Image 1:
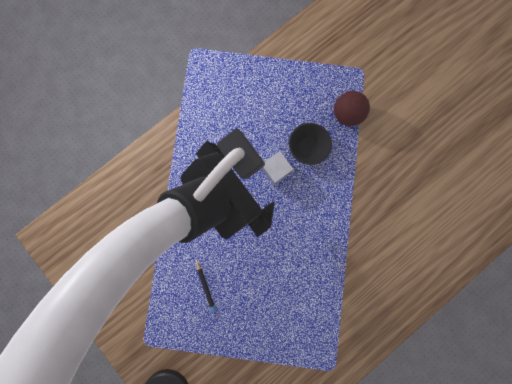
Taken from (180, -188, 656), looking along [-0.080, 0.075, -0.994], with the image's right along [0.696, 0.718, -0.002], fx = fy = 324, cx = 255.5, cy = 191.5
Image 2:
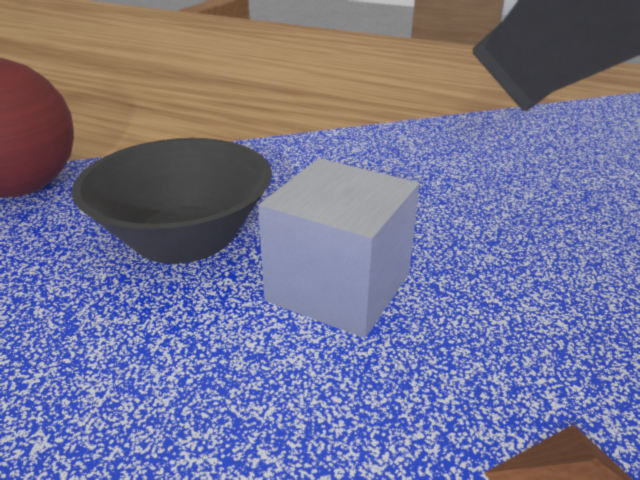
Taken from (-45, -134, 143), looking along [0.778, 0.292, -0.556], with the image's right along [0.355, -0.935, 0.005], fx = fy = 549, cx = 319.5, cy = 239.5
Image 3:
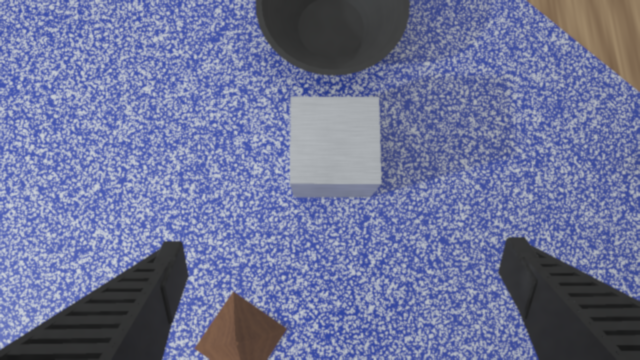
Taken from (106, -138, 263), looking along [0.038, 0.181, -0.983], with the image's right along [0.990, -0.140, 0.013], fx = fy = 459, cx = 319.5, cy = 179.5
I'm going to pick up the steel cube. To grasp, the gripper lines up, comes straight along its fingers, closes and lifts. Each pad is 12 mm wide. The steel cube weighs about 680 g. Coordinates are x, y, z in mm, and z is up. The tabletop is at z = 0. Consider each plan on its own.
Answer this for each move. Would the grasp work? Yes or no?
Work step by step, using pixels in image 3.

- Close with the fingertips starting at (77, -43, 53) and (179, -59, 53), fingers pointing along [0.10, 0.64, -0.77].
Open fingertips: (228, 76) and (439, 81)
Their height above the table: 53 mm
Way in: clear.
Between the pads: nothing. They close 7 mm to the side of it.
Answer: No

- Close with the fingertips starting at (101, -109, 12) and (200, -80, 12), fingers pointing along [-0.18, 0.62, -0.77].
Open fingertips: (297, 213) and (463, 139)
Their height above the table: 12 mm
Way in: clear.
The fingers overlap it by 18 mm from their tips.
They only catch its edge, so the first finger pushes it aside.
Answer: No

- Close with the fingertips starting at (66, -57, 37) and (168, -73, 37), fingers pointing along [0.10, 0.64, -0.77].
Open fingertips: (214, 117) and (414, 121)
Their height above the table: 37 mm
Way in: clear.
The fingers overlap it by 15 mm from their tips.
Width at the pads: 43 mm
Once gripped, the pads press on it head-on.
Weight: about 680 g
Center of mass: (333, 150)
The pads can hold that.
Answer: Yes
